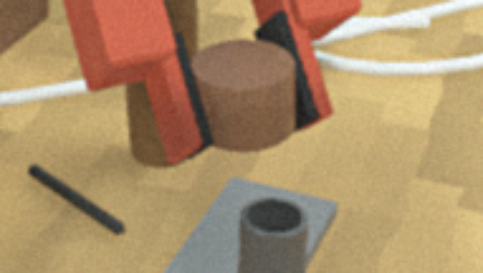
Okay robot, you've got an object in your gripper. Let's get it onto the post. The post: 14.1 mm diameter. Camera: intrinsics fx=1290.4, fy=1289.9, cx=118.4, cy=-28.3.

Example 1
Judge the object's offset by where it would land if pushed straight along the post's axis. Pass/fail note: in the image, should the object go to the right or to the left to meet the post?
To the right
